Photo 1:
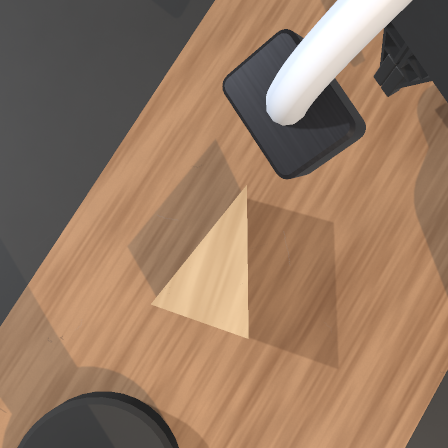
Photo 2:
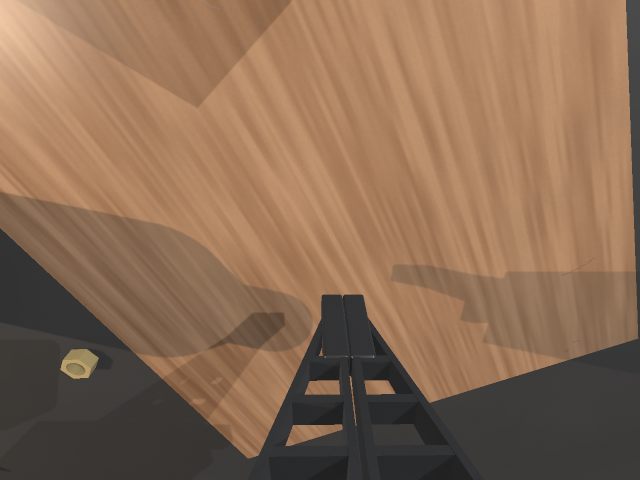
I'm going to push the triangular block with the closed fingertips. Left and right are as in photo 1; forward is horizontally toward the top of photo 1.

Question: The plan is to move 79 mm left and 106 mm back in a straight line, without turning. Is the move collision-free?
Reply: No.
